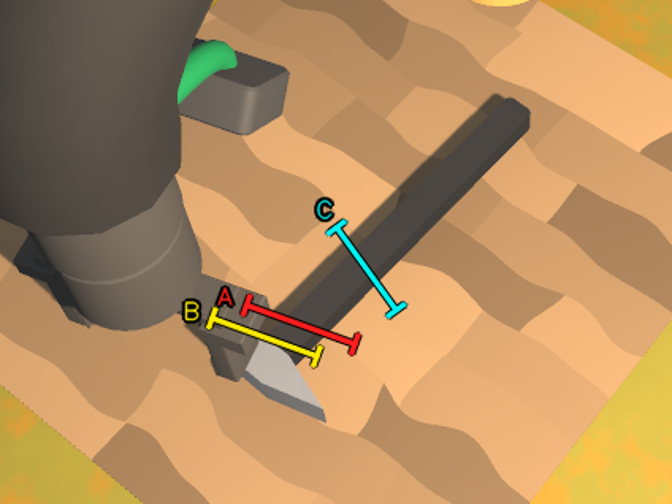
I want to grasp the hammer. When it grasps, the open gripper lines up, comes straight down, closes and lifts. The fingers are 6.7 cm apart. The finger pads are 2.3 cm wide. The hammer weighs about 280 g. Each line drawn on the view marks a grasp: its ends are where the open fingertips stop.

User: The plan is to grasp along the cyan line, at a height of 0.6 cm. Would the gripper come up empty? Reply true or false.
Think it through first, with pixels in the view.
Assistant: Open fingertips: (336, 227) and (396, 310)
Way in: clear.
The fingers overlap it by 1.0 cm from their tips.
Width at the pads: 2.6 cm
Once gripped, the pads press on it head-on.
Weight: about 280 g
Center of mass: (282, 341), 6.7 cm horizontally from the middle of where it's gripped
The pads can hold that.
Answer: false
